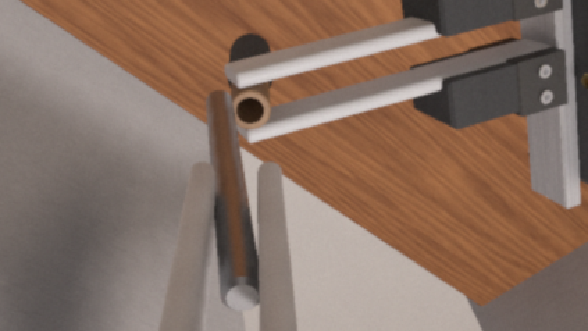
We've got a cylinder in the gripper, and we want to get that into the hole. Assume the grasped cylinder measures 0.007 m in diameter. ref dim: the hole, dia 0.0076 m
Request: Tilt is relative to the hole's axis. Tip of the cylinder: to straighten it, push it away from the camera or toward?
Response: Away

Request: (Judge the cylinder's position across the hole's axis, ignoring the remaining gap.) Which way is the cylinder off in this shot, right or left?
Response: It's off to the left.

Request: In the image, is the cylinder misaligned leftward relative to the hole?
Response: Yes

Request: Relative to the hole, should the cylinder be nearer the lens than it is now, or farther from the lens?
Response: Farther

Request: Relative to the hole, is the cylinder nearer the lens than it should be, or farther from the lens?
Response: Nearer

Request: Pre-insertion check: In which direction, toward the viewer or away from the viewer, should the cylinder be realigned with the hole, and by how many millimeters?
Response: Away from the viewer, 4.0 mm

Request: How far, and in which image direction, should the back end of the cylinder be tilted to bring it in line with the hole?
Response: 6° to the left

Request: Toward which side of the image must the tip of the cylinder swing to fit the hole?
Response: Right

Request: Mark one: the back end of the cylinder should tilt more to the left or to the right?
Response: left
